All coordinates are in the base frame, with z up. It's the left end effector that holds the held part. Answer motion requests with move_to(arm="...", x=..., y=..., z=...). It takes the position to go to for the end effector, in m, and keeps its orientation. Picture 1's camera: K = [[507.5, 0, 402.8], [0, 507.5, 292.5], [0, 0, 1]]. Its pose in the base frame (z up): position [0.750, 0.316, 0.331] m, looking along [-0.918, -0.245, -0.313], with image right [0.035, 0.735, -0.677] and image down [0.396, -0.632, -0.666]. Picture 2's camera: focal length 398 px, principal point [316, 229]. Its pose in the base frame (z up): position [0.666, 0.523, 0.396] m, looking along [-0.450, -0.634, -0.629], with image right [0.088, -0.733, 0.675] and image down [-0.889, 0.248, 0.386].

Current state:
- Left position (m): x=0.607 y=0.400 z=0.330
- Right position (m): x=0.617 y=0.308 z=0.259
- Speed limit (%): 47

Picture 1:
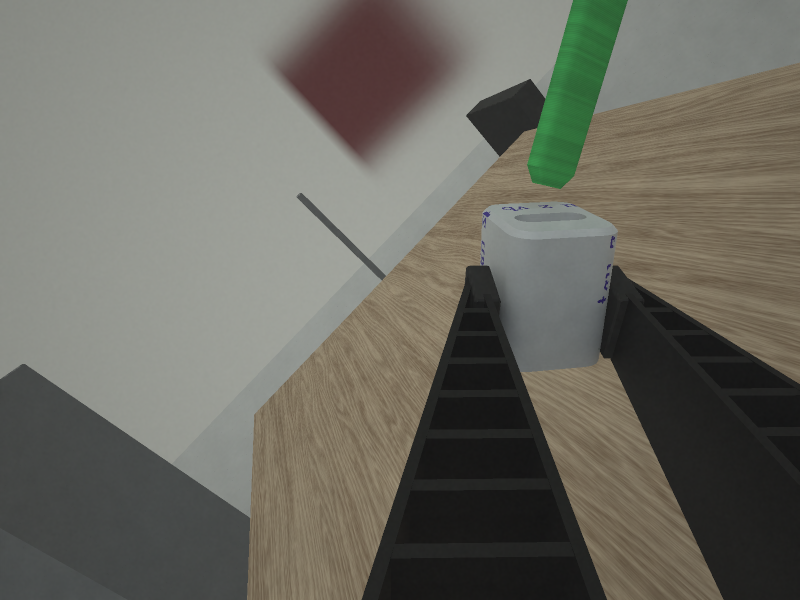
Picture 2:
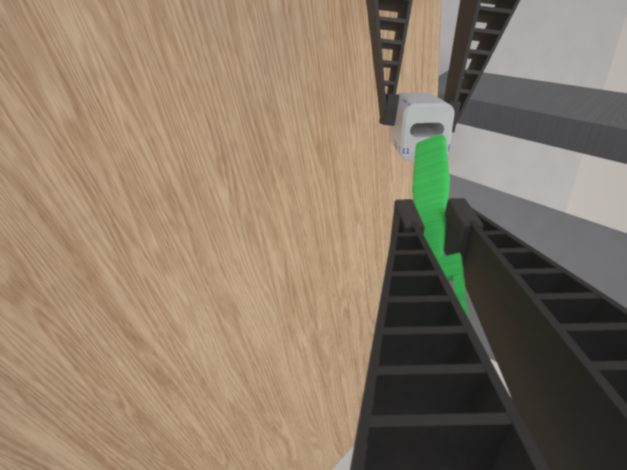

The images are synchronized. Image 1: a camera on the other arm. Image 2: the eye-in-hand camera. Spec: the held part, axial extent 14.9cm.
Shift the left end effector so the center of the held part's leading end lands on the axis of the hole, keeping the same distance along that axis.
move_to(arm="left", x=0.610, y=0.401, z=0.330)
